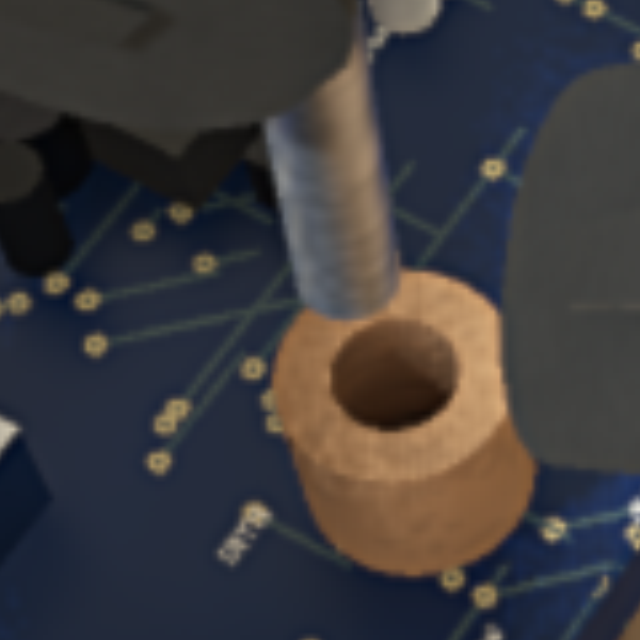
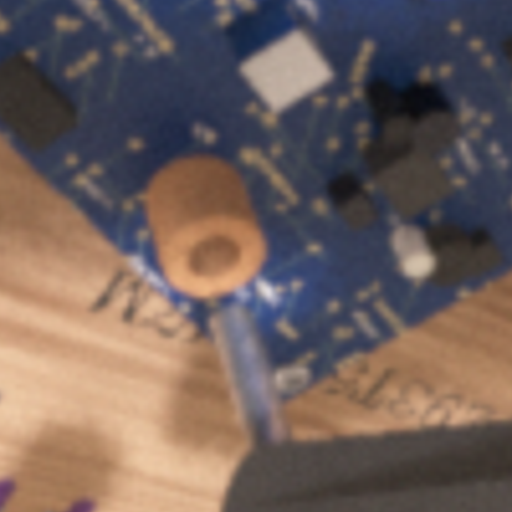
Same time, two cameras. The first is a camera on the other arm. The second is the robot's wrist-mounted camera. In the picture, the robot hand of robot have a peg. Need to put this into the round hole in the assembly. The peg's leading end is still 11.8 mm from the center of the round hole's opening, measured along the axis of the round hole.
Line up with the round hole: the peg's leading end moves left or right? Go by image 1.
right
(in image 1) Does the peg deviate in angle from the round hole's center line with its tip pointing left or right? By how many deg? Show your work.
Tip at (349, 279)
10 mm back along its center line: (330, 168)
If it were straight, that would be at (320, 174)
The difference has a component of 10.7 px right
At about 22.43 px/mm, that's 10.7 / 22.43 = 0.5 mm
Its rear end leans asin(0.5 / 10) = 3° that way, so its tip points left
Answer: left, 3 degrees
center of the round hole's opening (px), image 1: (395, 374)
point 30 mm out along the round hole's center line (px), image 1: (312, 60)
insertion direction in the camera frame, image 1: [-0.09, 0.48, 0.87]
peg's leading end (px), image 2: (231, 319)
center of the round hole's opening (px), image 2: (214, 257)
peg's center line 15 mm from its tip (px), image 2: (263, 420)
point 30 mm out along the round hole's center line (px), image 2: (274, 444)
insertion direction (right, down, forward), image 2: [-0.25, -0.77, 0.59]
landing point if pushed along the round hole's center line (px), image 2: (209, 251)
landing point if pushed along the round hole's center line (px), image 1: (380, 390)
